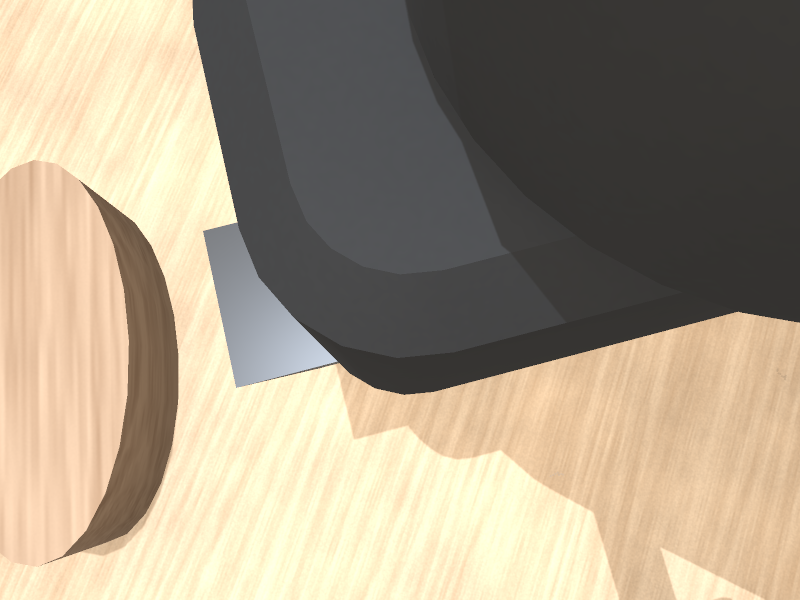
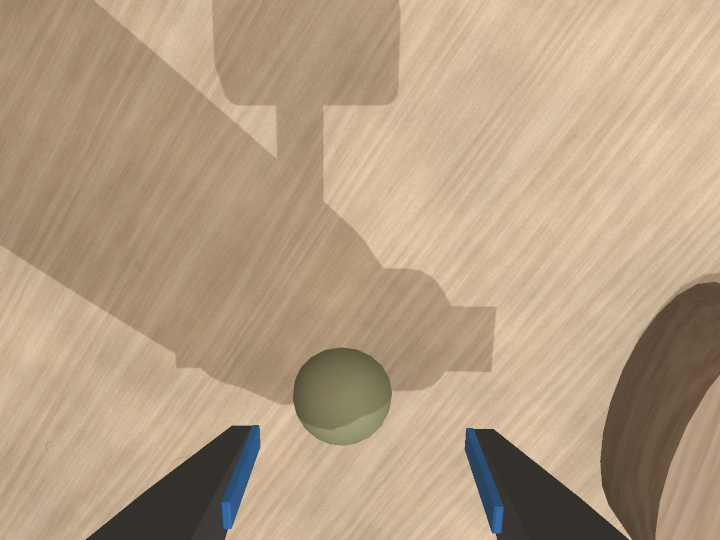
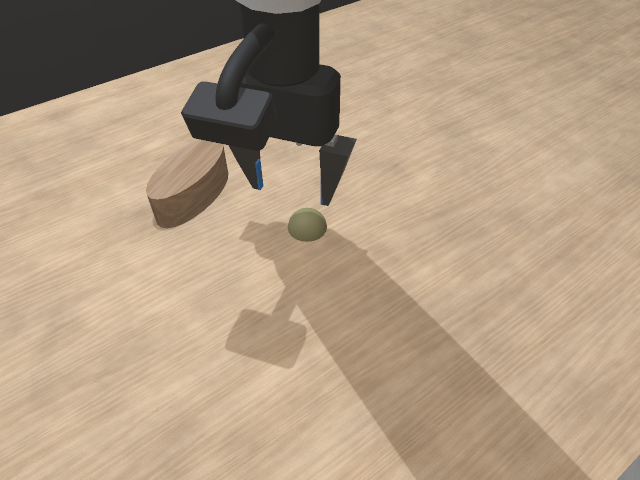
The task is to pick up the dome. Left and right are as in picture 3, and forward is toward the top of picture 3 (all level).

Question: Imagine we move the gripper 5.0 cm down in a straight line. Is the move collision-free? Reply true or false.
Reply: true
